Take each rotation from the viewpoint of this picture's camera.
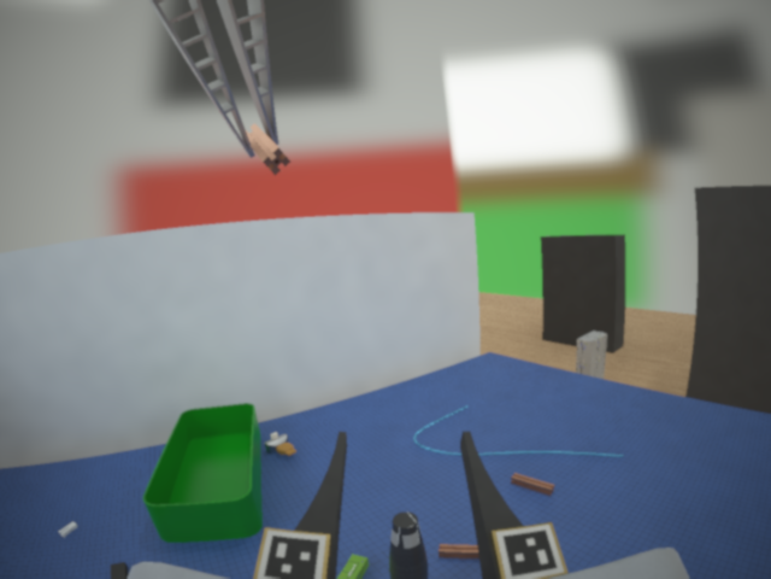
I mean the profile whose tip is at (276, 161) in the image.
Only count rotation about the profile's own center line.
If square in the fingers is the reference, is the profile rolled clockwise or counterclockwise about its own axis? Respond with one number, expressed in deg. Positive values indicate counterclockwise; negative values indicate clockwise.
+18
